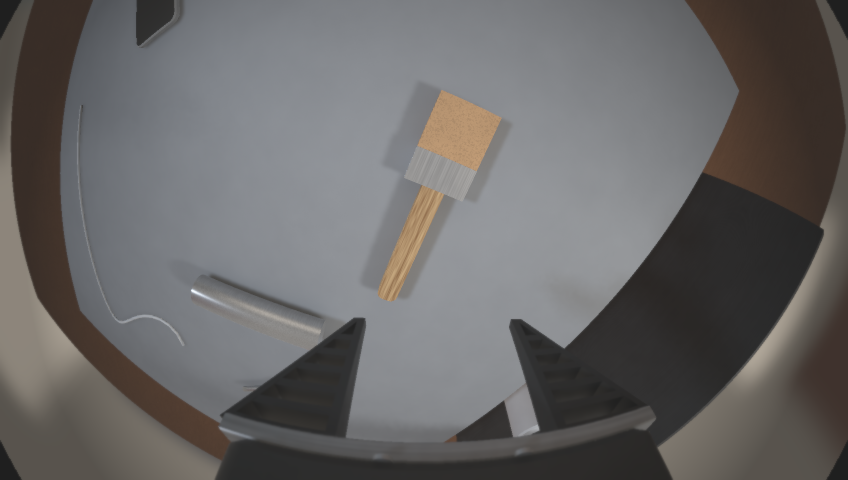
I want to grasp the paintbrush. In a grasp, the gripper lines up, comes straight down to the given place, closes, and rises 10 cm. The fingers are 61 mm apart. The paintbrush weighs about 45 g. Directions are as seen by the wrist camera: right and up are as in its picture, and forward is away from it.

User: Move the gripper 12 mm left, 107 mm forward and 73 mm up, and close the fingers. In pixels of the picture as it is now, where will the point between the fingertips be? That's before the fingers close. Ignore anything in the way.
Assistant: [416, 190]

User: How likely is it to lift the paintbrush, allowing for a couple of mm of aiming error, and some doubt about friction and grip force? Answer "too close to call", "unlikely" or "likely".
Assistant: unlikely
